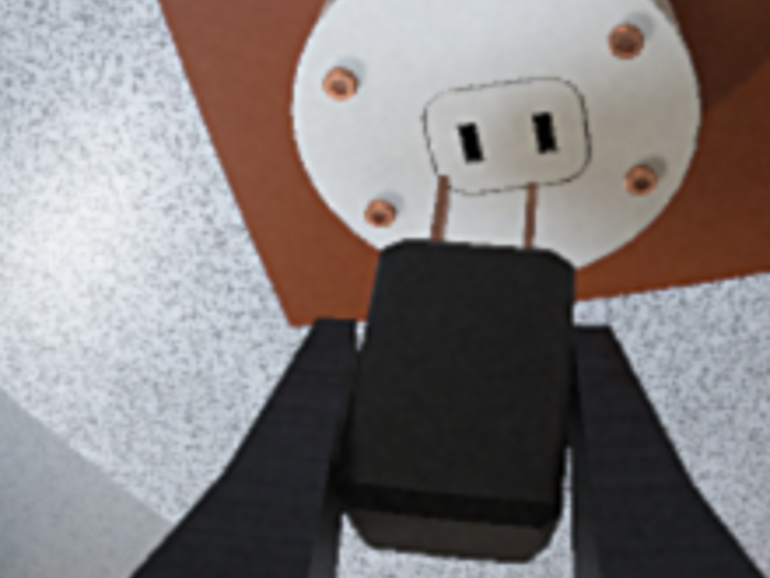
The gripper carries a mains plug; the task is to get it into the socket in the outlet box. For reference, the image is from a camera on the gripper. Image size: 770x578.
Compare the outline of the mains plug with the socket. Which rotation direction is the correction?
Counterclockwise
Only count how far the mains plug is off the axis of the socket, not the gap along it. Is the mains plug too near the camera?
Yes
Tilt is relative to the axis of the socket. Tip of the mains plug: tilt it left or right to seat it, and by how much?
Left by 3°
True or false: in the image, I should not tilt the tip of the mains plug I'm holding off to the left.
False
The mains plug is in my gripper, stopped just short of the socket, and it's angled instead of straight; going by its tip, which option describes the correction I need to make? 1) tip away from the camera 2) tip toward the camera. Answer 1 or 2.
1
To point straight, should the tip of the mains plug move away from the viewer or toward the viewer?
away
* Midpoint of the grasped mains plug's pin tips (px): [488, 190]
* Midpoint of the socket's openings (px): [507, 138]
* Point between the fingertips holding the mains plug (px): [462, 340]
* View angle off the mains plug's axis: 53°
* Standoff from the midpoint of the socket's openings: 20.3 mm
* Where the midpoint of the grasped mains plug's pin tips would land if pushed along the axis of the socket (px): [491, 116]
